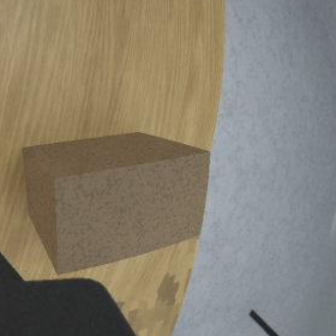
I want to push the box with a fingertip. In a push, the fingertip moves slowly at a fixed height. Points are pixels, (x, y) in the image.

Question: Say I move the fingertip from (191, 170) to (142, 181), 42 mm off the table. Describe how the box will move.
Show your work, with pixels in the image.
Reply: In the image, it goes mostly left.
The center of mass is at (110, 188).
The push's line passes through the center of mass.
Pushing left, through the center of mass, slides it with almost no turn.
Answer: It slides along with almost no turn.
